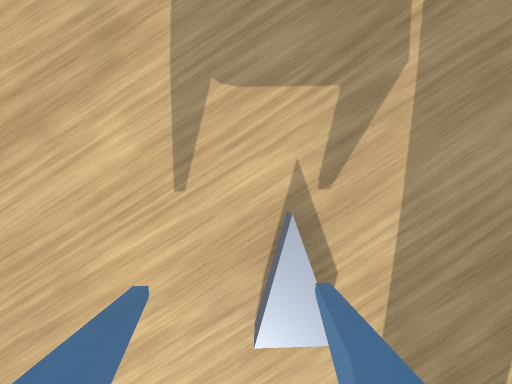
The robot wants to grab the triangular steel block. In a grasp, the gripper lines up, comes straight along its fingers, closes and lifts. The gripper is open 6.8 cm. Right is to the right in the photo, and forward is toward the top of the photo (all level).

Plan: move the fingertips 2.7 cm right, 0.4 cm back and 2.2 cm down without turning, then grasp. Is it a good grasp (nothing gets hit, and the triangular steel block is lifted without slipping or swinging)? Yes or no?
Yes

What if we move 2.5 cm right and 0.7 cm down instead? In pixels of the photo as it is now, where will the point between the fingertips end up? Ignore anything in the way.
(292, 284)

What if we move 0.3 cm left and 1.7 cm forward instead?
(223, 247)
